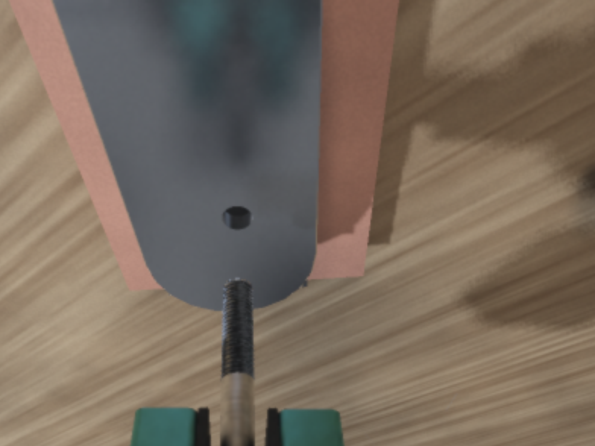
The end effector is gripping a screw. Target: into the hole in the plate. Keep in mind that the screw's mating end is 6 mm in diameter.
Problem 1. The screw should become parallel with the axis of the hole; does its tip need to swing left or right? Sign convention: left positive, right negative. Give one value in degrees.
0
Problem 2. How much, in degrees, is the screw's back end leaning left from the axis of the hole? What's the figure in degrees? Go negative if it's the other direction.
0
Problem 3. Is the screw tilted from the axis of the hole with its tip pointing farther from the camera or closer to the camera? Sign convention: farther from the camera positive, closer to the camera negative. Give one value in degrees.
0
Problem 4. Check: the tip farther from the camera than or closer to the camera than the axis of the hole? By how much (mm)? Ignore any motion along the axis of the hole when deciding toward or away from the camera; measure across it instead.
0 mm
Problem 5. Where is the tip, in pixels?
x=237, y=287
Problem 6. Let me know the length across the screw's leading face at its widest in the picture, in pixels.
29 px
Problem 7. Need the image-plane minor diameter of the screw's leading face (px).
19 px
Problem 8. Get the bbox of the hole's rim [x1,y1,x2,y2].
[222, 206, 252, 229]
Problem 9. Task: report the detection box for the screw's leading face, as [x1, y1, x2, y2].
[223, 277, 252, 297]
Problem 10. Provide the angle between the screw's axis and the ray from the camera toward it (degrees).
49°
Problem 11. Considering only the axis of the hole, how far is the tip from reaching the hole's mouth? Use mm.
20 mm
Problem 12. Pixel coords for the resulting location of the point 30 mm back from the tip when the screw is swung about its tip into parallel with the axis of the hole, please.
x=236, y=422
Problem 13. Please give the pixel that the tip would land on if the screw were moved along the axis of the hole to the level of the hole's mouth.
x=238, y=217
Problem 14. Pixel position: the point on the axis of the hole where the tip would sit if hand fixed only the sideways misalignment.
x=236, y=288
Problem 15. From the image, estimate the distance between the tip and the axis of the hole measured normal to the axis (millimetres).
0 mm
